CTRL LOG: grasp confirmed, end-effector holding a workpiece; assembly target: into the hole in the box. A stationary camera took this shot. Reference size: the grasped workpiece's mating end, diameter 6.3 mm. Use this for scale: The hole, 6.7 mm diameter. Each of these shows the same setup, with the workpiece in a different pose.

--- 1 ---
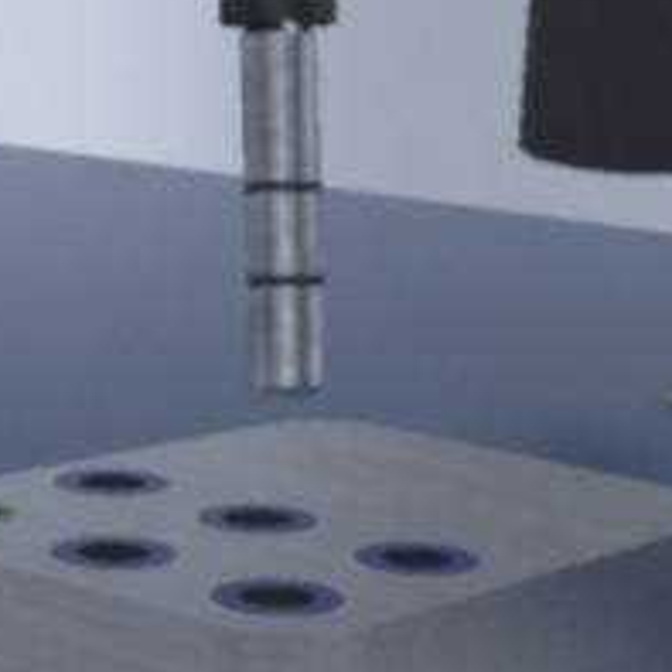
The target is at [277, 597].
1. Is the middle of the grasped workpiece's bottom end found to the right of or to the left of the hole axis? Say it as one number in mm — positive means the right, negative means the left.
0.4

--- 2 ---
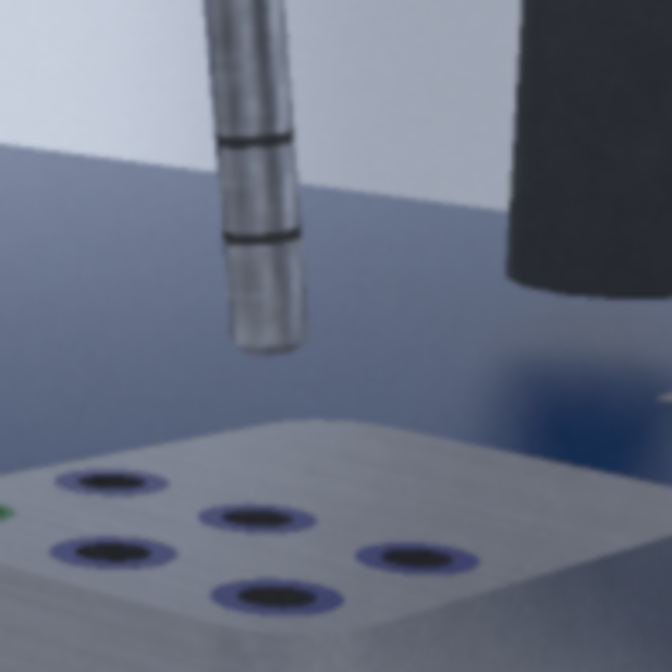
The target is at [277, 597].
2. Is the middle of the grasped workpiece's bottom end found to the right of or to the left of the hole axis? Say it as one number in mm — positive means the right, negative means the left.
-1.1

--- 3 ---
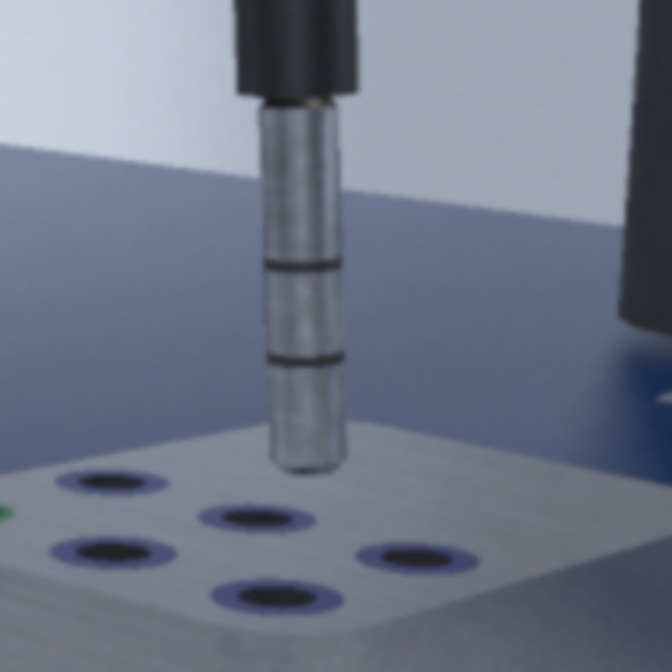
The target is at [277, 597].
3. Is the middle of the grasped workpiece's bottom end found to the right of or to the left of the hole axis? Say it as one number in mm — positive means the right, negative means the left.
2.2

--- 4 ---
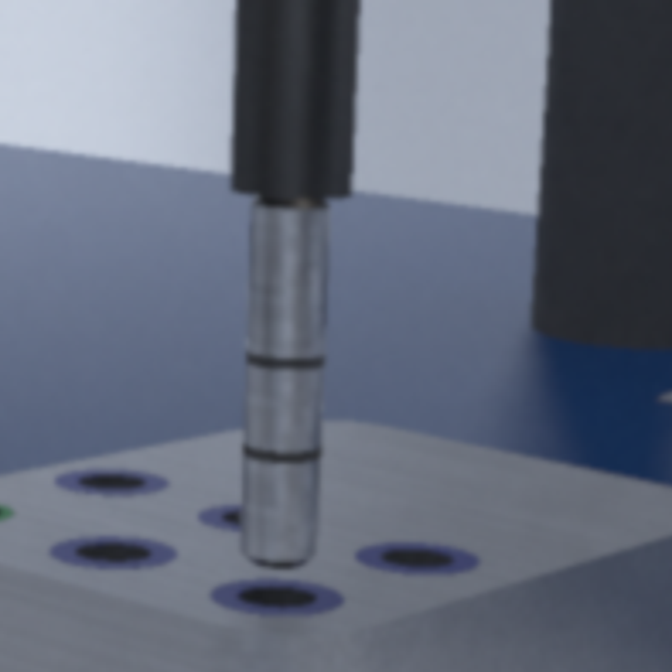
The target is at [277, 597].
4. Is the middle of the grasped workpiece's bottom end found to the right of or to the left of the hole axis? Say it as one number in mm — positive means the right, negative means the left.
0.0

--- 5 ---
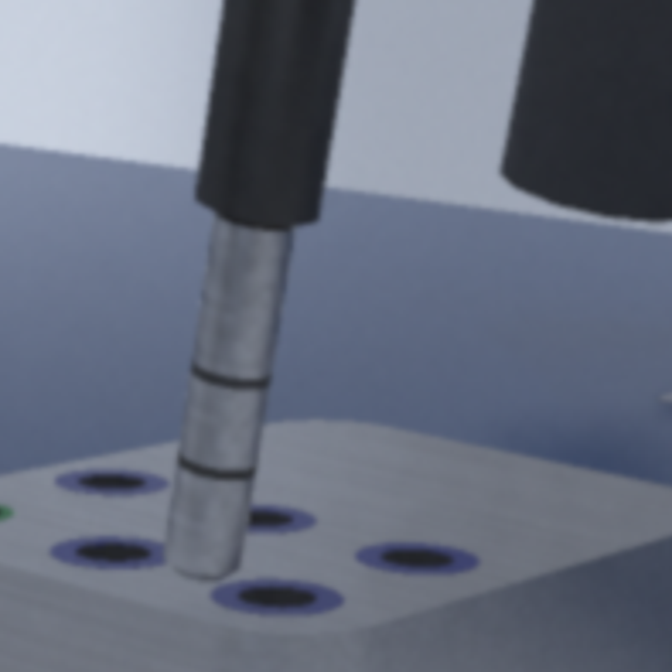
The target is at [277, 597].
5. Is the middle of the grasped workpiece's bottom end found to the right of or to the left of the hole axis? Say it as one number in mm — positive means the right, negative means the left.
-6.3

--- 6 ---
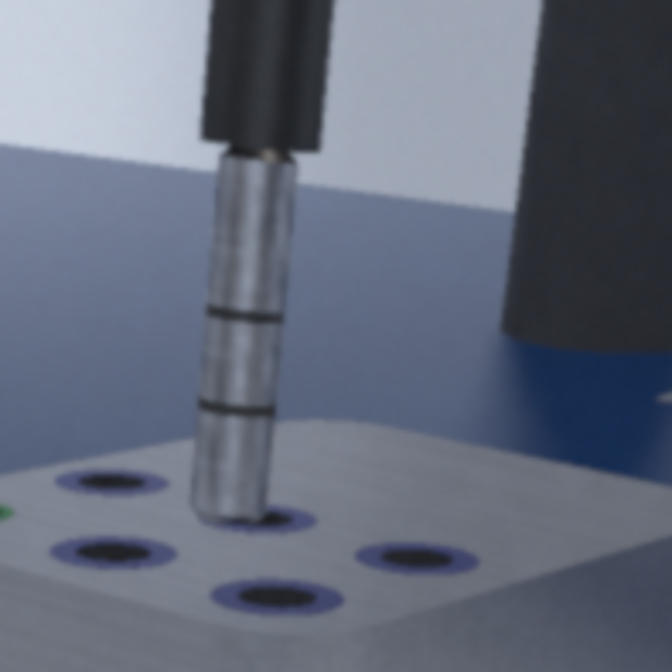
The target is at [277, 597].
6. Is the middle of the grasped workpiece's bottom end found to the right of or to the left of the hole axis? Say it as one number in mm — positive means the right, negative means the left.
-4.3

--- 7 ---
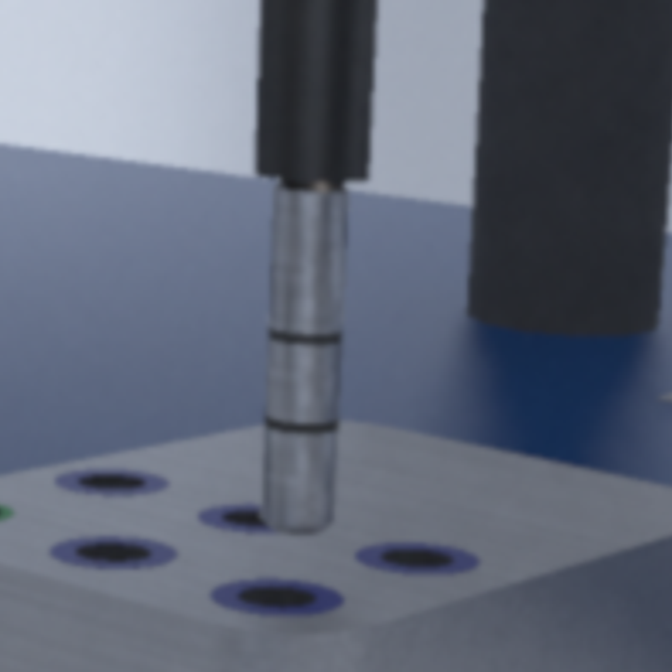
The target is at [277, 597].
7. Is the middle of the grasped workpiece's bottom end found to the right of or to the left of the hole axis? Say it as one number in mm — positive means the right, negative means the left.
1.5

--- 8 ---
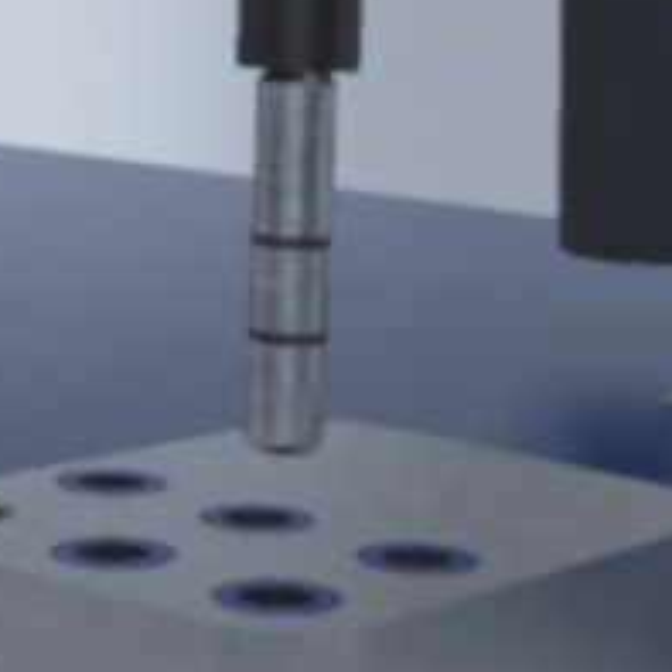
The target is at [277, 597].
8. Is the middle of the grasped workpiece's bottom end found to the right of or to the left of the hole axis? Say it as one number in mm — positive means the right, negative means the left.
0.1
